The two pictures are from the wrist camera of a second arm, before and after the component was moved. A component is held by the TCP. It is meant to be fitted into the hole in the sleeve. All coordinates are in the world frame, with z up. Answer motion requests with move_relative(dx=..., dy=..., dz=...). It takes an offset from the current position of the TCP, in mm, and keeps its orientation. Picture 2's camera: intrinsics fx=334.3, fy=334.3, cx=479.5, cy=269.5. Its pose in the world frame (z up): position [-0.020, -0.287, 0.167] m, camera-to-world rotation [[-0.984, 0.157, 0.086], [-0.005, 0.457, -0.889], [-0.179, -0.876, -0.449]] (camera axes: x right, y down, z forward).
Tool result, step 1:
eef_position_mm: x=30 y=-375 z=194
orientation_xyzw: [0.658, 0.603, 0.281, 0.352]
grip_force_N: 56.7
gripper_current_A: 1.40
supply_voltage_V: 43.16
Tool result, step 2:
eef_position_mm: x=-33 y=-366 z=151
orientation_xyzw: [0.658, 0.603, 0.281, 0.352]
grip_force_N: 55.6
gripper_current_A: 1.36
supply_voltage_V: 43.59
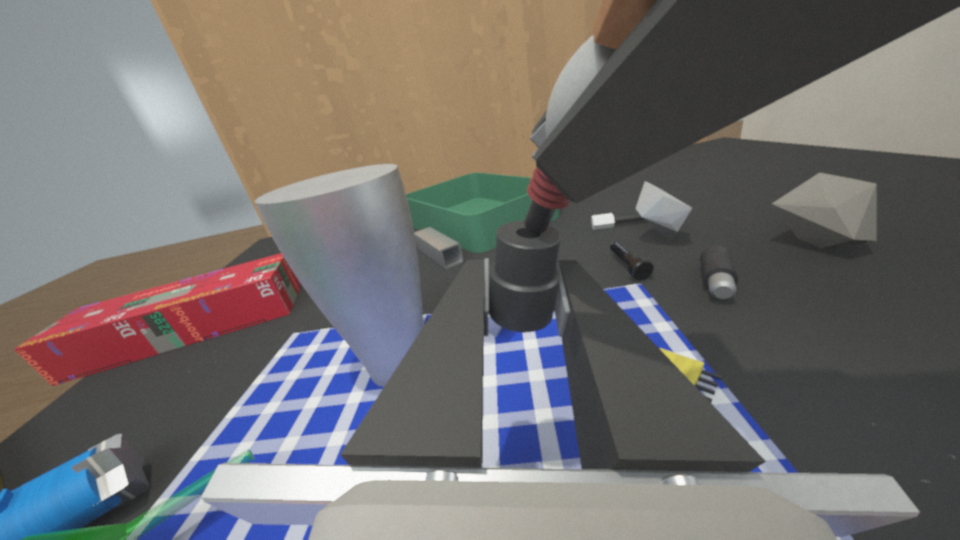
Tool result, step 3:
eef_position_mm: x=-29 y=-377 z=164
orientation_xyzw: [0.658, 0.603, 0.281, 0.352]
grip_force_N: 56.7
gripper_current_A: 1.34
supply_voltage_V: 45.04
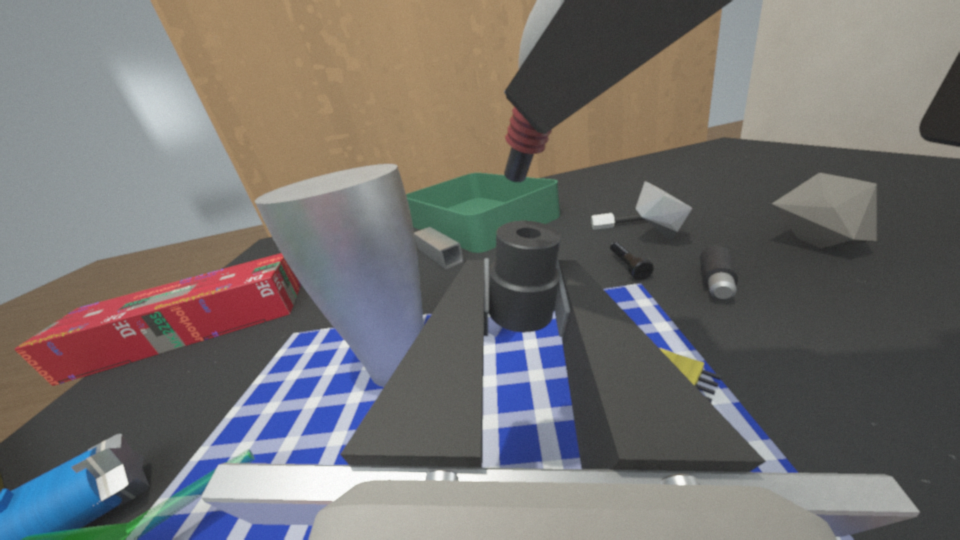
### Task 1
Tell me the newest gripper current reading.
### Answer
1.34 A
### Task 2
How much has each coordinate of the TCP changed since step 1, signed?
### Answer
x=-59 y=-2 z=-30
